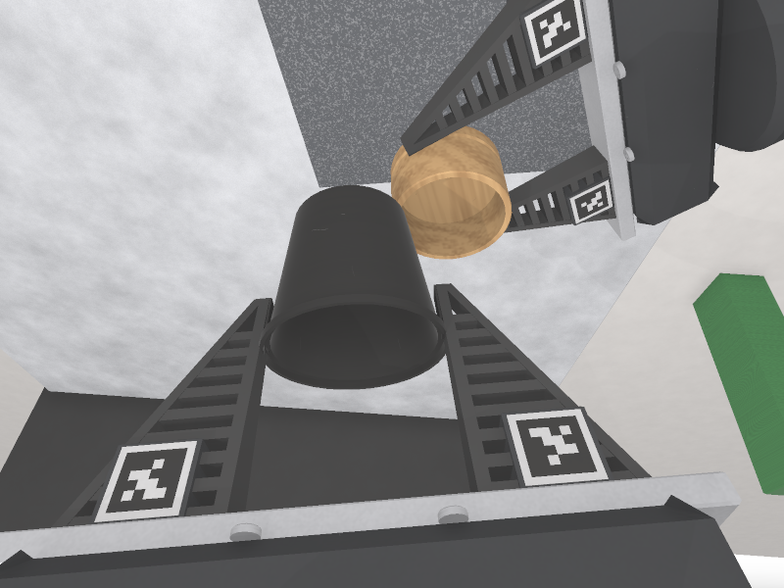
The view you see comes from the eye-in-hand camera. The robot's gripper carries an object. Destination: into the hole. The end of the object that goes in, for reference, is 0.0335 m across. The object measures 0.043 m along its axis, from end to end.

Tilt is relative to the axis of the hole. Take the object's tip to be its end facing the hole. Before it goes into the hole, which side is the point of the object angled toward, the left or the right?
It's angled toward the left.
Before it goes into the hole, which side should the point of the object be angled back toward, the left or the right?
It should be angled back toward the right.
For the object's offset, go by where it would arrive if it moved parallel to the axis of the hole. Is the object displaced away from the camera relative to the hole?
No
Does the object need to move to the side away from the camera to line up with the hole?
Yes
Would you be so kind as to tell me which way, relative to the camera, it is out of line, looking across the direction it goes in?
Toward the camera
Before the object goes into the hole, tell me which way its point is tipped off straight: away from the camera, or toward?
Toward
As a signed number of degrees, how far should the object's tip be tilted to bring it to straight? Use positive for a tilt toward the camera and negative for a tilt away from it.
-5°
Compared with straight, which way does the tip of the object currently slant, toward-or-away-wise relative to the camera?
Toward the camera
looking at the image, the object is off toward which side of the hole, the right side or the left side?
the left side
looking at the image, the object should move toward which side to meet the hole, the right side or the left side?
the right side
